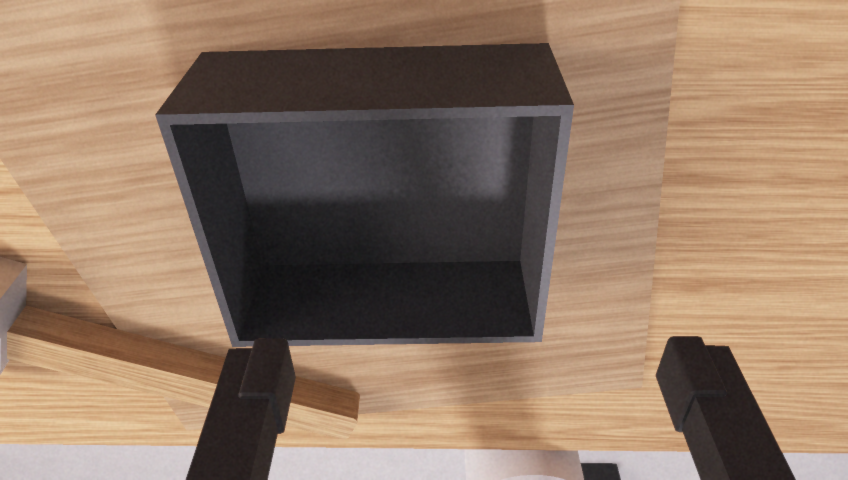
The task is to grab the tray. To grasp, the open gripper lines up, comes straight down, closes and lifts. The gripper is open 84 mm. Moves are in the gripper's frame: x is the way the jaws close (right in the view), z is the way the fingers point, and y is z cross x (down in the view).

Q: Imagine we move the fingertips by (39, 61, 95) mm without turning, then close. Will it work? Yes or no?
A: No

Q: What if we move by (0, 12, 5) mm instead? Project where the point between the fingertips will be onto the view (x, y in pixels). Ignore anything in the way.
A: (472, 374)

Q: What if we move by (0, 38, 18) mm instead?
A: (466, 395)

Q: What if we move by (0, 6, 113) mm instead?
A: (456, 137)

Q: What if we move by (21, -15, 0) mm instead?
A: (579, 310)

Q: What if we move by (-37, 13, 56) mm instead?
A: (344, 246)

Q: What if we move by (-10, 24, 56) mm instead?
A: (432, 274)

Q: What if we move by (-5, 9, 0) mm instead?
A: (453, 381)
